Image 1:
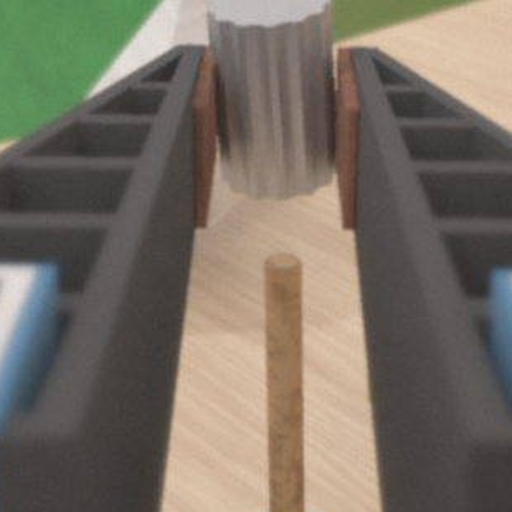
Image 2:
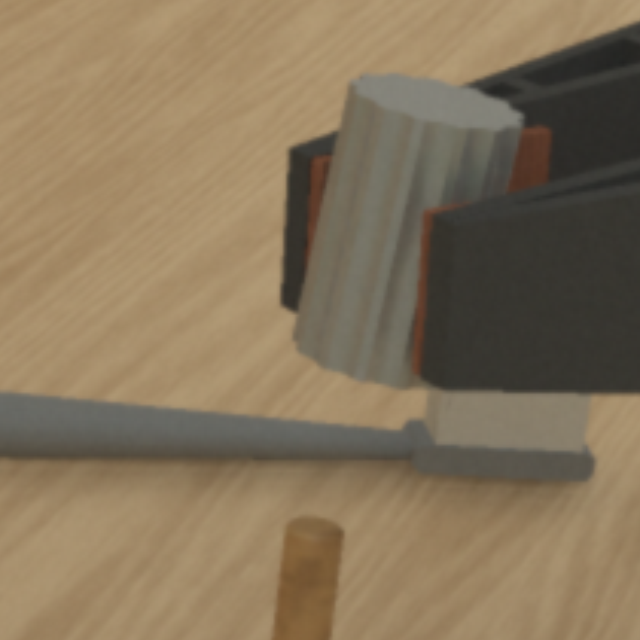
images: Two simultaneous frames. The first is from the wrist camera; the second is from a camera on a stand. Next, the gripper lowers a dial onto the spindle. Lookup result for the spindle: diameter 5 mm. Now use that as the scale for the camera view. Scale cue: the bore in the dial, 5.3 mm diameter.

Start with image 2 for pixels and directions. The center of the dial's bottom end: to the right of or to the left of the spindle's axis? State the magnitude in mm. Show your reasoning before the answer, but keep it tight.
Leading end at (377, 358), spindle at (315, 525)
Gap along the axis ≈ 14.7 mm
Pushed straight on, it lands at (356, 520)
Its miss has a component of 40.6 px to the right
Scale that way ≈ 11.82 px/mm
Offset = 40.6 / 11.82 = 3.4 mm
Answer: Right, 3.4 mm

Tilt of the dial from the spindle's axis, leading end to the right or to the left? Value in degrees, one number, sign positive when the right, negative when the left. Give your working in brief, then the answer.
Leading end at (377, 358)
20 mm back along its center line: (430, 131)
If it were straight, that would be at (406, 128)
The difference has a component of 24.3 px to the right
At about 12.23 px/mm, that's 24.3 / 12.23 = 2.0 mm
Its tail end leans asin(2.0 / 20) = 6° that way, so its leading end points to the left
Answer: -6

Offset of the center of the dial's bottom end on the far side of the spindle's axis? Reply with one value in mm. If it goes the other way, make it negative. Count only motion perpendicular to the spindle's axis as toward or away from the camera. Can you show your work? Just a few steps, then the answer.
Image 2: leading end at (377, 358), spindle at (315, 525)
Image 1: leading end at (280, 170), spindle at (282, 260)
Let g be the gap along the axis, d the offset away from image 2's camera, and s the offset to the right in image 2
s ≈ 3.4 mm
In image 2 it looks 14.6 mm out along the axis: 0.93 g + 0.36 d = 14.6
In image 1 it looks -0.1 mm across the axis (right is positive): 0.8 d - 0.6 s = -0.1
Solving: g = 14.8 mm, d = 2.4 mm
Answer: 2.4
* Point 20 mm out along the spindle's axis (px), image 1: (280, 118)
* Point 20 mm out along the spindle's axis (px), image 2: (342, 301)
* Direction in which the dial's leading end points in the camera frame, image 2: [-0.19, 0.92, 0.35]
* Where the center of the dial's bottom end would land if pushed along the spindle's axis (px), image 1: (282, 275)
